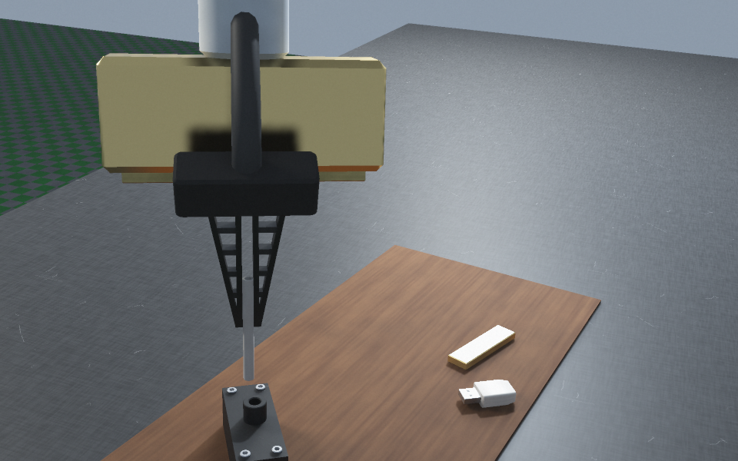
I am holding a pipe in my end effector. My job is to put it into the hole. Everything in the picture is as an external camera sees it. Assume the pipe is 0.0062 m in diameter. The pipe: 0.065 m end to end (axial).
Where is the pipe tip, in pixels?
[248, 378]
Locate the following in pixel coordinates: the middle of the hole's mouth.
[254, 401]
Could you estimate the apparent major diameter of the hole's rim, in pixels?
12 px
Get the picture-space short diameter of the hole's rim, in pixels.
7 px
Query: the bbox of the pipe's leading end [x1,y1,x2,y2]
[243, 375, 254, 380]
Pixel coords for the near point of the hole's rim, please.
[254, 404]
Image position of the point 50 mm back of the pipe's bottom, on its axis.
[248, 302]
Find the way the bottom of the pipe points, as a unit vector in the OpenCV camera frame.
[-0.05, 0.92, 0.39]
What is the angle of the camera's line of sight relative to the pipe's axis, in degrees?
57°
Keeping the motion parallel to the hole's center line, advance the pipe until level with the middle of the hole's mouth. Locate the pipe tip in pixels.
[249, 401]
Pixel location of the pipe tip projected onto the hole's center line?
[254, 378]
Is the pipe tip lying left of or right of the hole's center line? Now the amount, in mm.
left, 3.3 mm
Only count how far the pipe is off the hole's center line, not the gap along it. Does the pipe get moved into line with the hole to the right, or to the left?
right
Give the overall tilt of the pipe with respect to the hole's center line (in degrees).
0°
